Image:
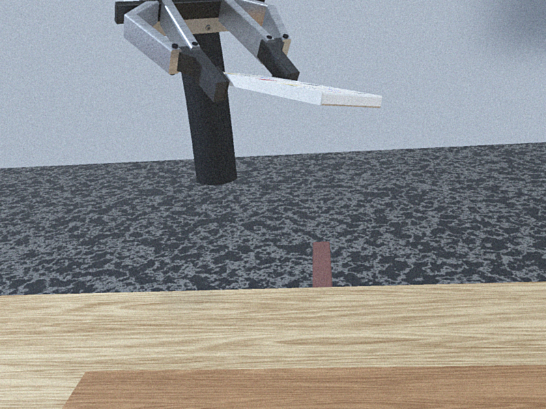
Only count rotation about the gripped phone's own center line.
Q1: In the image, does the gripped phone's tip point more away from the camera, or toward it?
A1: toward
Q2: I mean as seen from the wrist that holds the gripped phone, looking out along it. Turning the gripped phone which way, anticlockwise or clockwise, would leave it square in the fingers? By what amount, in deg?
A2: 10 degrees clockwise
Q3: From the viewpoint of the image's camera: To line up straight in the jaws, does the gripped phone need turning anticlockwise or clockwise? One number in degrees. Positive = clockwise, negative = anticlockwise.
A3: -10
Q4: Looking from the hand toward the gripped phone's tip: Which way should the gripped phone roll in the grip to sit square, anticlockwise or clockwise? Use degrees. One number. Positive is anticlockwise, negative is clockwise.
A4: -10
